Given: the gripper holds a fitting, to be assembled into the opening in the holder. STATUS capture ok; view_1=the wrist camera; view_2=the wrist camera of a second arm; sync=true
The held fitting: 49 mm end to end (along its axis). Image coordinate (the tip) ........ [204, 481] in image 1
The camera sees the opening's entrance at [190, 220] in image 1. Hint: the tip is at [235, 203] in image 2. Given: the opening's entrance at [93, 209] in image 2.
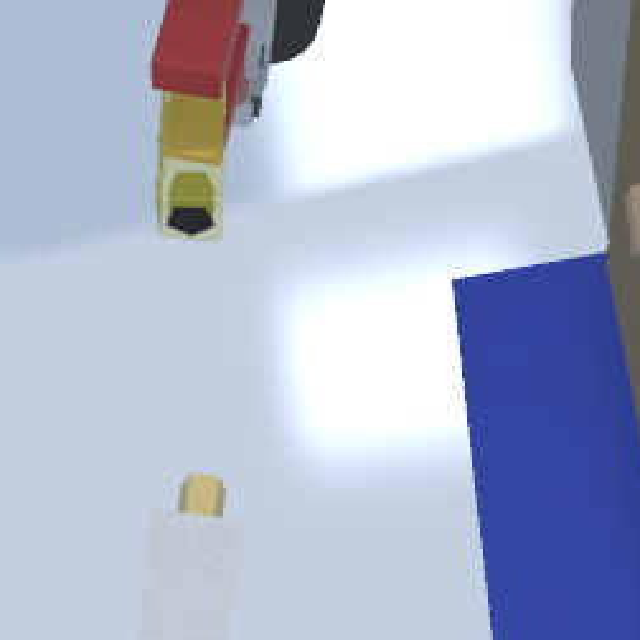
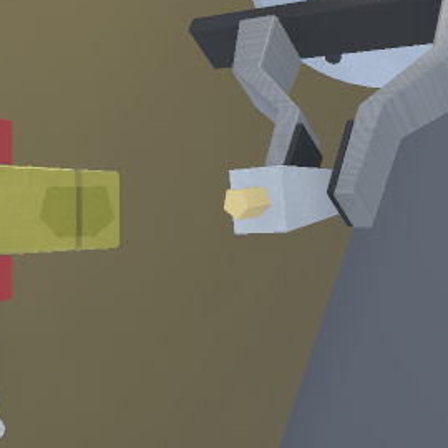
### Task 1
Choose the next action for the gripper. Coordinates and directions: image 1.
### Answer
Tilt the fitting's back end 5.4° right and 4.4° farther from the camera, pivoting on its tip. Twist it 2.8° counterclockwise, as seen from its back end. Move the fitting 4 mm left and 2 mm farther from the camera. Then slide it straight in.

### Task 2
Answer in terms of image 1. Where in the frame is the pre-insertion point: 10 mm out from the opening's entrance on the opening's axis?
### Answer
[188, 268]

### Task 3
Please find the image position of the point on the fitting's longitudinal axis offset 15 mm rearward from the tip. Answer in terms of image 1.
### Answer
[192, 575]

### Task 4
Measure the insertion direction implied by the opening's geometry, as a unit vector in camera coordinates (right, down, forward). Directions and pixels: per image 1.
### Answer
[0.02, -0.93, 0.37]

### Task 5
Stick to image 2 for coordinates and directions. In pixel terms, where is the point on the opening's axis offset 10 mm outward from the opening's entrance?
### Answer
[132, 209]

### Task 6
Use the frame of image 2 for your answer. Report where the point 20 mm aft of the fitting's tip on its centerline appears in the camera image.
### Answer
[286, 196]

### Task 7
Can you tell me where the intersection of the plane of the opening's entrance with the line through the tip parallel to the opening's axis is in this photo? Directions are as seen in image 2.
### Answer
[76, 201]

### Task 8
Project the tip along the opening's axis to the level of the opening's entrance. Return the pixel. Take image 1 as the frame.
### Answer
[210, 216]
